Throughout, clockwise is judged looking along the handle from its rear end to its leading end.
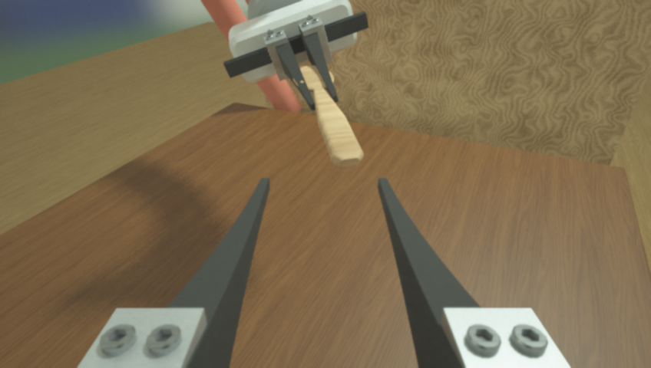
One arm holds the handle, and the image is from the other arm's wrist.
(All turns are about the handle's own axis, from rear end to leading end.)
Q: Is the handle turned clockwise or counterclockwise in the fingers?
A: Counterclockwise

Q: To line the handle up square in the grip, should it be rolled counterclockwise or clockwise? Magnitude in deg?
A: Clockwise, 13.6 deg
